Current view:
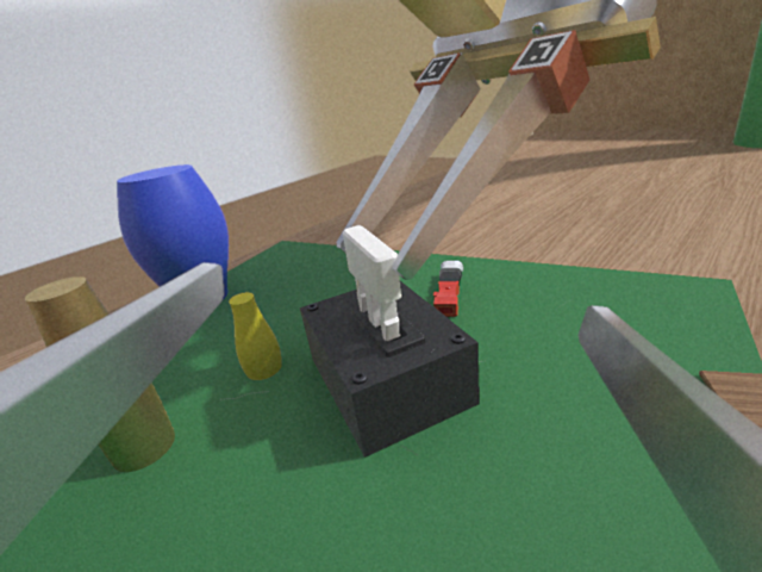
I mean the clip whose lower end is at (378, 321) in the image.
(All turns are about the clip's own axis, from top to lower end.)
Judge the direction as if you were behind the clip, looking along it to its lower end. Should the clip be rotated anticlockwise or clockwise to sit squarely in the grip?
Anticlockwise
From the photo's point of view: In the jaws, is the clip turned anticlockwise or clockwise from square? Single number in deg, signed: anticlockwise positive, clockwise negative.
-13
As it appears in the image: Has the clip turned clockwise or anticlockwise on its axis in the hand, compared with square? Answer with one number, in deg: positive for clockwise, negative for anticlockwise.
13
